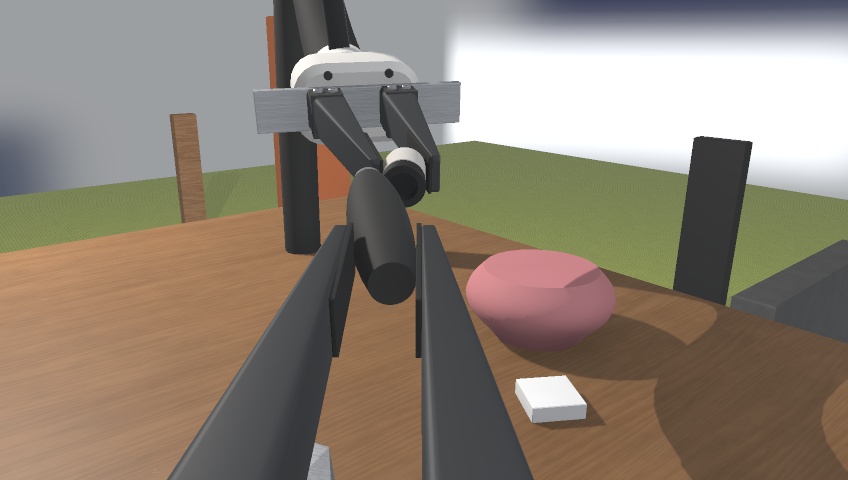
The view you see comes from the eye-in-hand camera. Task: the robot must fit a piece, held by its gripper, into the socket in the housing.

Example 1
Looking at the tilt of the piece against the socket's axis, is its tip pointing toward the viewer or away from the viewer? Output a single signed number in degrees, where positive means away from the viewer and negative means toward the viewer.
2

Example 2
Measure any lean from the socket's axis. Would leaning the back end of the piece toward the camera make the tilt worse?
Yes
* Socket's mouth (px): (403, 187)
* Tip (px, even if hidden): (368, 180)

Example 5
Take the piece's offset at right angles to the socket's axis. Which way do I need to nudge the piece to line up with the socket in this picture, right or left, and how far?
Right, 13.1 mm
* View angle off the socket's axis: 20°
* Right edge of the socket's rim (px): (417, 189)
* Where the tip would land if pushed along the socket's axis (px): (368, 179)

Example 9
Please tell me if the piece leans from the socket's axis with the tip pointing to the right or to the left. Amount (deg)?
Left, 8°

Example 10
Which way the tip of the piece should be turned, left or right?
It should be turned to the right.
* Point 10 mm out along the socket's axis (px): (402, 196)

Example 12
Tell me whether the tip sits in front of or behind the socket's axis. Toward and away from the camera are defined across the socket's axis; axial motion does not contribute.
In front
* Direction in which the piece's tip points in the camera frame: [-0.15, -0.42, 0.89]
